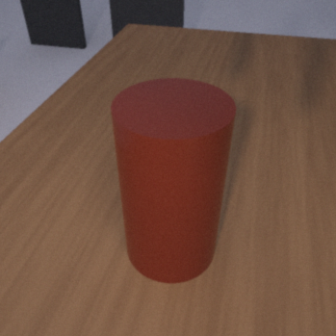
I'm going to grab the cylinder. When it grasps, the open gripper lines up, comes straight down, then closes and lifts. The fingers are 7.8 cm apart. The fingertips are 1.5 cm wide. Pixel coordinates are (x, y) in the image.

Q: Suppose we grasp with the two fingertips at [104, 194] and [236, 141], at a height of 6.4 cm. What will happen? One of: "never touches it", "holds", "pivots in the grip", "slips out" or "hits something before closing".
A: holds
